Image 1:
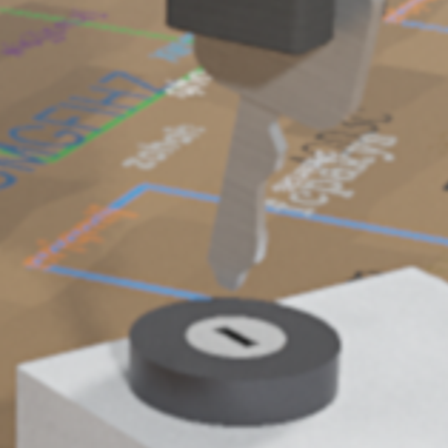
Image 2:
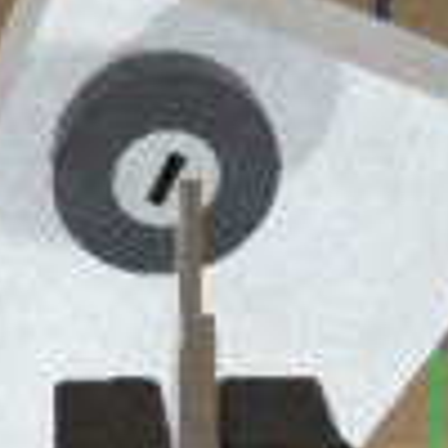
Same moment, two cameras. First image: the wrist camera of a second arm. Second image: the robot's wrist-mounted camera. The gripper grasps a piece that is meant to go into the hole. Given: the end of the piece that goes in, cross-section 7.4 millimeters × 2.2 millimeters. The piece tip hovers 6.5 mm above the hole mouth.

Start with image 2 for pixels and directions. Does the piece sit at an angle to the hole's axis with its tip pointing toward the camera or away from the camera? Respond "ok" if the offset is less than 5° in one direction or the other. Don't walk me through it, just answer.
toward

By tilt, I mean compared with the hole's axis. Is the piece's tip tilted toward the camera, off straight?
Yes.

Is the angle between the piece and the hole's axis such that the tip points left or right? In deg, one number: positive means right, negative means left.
10

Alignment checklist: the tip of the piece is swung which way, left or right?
right

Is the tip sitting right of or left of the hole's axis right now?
right

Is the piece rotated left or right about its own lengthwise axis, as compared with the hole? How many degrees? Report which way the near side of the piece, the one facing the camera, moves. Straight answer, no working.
left, 22°

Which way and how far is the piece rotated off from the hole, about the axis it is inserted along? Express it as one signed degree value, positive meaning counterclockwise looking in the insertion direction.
+22°

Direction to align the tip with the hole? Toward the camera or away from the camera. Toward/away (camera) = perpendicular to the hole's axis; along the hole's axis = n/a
away

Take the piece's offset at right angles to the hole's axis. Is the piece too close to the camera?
Yes.
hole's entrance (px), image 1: (236, 337)
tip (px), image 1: (230, 285)
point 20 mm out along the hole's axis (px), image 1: (242, 198)
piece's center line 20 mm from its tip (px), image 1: (256, 161)
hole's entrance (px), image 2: (166, 179)
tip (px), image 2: (188, 186)
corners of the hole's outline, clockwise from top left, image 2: (170, 150), (188, 157), (162, 207), (143, 201)
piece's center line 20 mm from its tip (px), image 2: (187, 306)
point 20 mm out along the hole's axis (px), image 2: (186, 261)
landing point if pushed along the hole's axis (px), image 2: (181, 162)
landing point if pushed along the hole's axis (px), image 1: (228, 328)

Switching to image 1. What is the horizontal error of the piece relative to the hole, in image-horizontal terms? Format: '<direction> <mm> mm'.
left 1 mm
